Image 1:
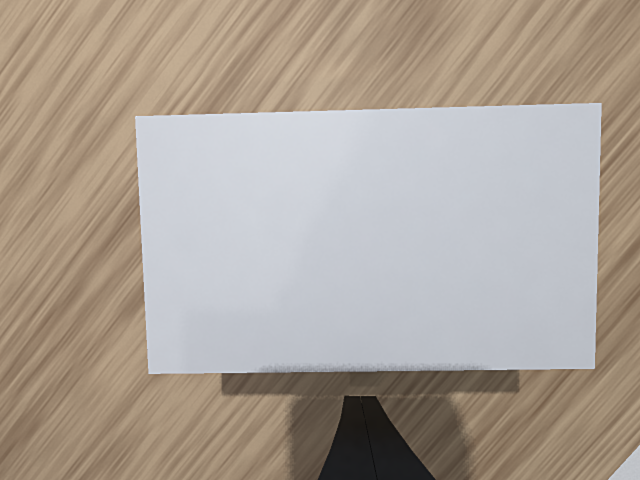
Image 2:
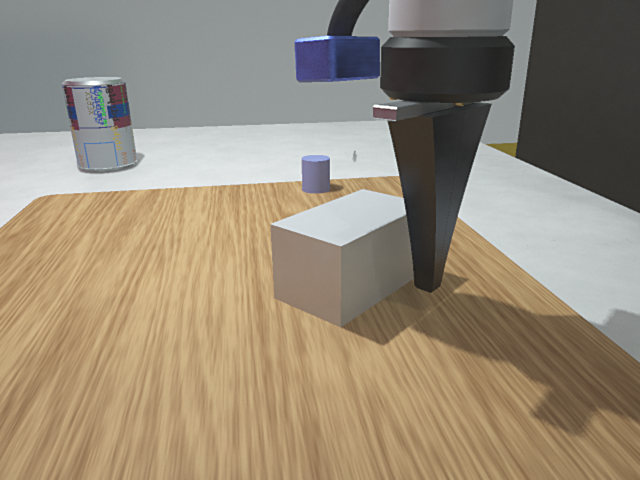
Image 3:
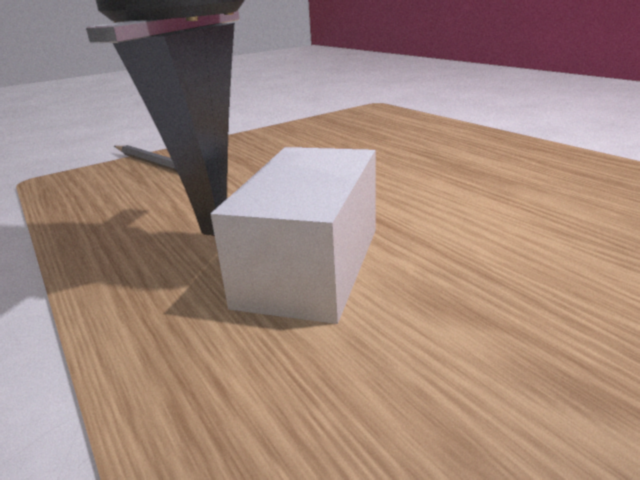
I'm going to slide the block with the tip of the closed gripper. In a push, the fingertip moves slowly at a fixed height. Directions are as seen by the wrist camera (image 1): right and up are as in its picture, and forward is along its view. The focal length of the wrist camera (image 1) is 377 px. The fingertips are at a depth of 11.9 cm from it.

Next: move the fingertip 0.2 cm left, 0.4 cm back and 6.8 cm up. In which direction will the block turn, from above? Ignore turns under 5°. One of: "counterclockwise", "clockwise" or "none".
none

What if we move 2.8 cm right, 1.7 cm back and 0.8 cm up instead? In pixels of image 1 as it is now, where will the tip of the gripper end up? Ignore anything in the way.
(469, 413)

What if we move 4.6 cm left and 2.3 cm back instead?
(187, 453)

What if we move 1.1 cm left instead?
(325, 412)
